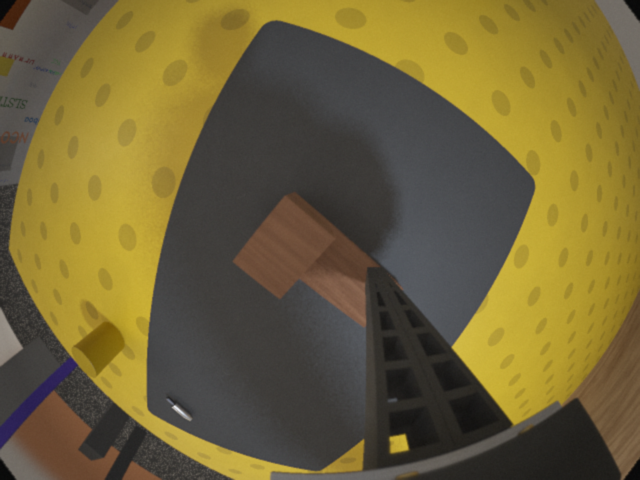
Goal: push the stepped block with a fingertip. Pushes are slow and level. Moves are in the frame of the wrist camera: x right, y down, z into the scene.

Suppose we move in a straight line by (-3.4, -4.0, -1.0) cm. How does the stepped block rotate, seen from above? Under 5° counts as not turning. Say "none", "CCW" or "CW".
CCW
